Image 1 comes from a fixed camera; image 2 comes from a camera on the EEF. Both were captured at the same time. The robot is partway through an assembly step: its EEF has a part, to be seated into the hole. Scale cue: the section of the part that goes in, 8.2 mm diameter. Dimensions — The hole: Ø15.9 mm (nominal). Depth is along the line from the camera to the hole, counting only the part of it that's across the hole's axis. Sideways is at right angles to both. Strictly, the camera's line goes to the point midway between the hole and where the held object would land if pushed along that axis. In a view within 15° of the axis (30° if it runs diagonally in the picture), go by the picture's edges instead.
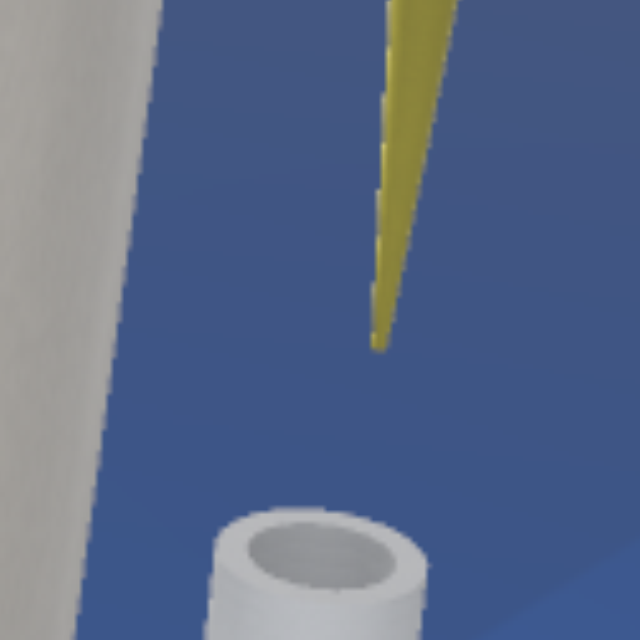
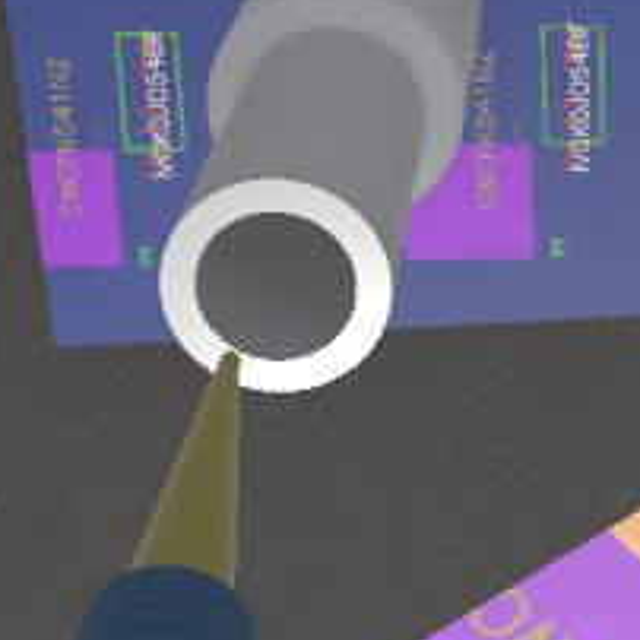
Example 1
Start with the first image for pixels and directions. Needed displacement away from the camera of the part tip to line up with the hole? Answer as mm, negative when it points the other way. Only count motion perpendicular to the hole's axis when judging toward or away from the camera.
2.4
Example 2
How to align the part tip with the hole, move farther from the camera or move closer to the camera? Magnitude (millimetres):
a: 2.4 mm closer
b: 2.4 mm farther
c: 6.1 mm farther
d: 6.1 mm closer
b
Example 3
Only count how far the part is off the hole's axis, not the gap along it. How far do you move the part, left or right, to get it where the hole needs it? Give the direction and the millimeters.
3.4 mm left
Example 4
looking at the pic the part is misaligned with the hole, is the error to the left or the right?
to the right
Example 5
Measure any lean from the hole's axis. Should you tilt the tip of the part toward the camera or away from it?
toward
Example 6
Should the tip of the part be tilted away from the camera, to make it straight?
No
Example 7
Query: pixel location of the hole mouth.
[321, 556]
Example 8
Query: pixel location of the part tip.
[379, 347]
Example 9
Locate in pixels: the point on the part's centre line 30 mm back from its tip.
[412, 87]
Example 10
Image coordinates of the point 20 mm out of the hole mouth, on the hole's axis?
[342, 381]
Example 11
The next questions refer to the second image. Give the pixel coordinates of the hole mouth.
[275, 287]
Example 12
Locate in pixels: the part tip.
[230, 359]
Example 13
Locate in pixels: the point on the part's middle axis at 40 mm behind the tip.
[184, 568]
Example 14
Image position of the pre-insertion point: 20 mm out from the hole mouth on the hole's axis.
[246, 376]
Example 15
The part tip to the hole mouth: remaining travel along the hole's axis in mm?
25.3 mm
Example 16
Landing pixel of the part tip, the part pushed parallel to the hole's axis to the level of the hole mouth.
[270, 247]
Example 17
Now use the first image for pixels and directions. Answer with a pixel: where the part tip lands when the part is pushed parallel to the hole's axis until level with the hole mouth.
[352, 570]
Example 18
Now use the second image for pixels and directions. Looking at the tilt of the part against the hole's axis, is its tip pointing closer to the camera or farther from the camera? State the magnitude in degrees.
Farther, 6°
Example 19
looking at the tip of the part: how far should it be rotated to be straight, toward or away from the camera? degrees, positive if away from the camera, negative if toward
-6°
